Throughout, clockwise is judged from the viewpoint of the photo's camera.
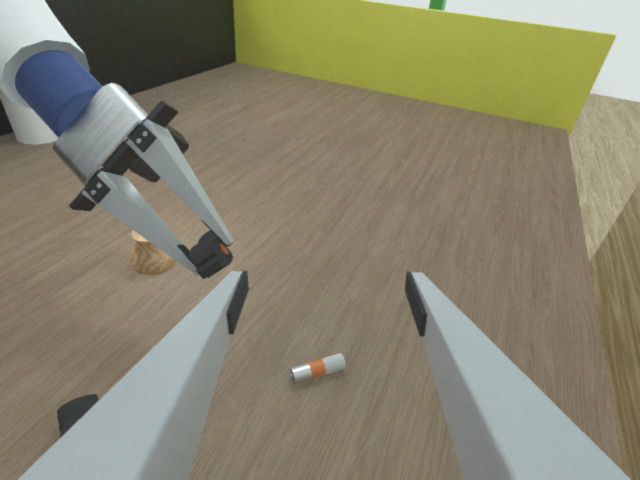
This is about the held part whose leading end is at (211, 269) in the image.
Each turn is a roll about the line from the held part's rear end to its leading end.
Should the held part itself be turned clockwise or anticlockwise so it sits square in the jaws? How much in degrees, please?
anticlockwise, 13°
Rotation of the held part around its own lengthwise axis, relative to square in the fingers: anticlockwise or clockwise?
clockwise
